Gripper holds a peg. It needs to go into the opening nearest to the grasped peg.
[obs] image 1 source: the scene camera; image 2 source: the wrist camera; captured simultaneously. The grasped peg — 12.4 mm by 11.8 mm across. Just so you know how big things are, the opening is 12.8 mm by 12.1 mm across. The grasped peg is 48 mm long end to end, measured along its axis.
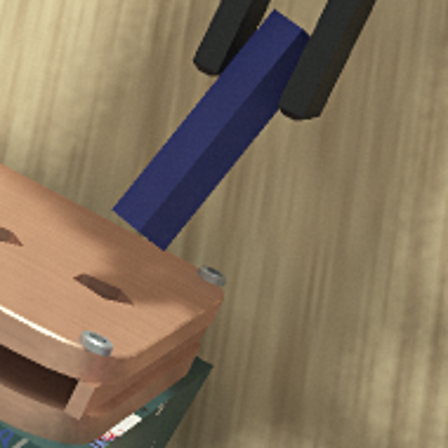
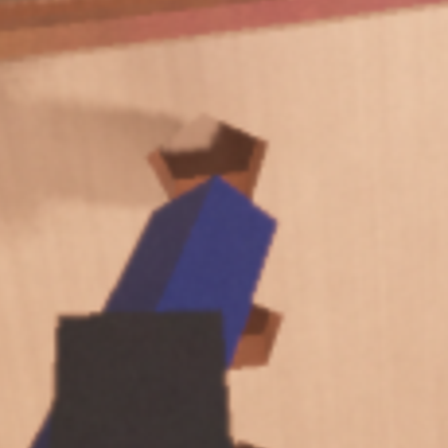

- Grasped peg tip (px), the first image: (137, 230)
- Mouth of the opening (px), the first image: (103, 289)
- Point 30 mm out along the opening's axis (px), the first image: (172, 145)
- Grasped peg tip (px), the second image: (215, 234)
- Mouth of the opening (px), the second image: (209, 165)
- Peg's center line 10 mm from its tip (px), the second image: (194, 284)
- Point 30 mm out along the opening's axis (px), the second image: (225, 359)
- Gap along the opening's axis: 13 mm
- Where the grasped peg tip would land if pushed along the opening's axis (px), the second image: (208, 158)
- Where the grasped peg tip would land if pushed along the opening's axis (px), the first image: (107, 291)
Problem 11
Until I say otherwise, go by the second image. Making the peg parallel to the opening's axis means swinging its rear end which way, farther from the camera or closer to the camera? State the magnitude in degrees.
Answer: 11.1 degrees farther
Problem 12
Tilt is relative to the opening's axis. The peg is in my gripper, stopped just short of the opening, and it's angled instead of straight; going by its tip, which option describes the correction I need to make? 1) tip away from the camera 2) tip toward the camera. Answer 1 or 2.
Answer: 2
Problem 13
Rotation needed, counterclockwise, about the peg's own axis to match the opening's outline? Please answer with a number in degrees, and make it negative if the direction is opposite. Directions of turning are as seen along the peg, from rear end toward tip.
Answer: 5.7
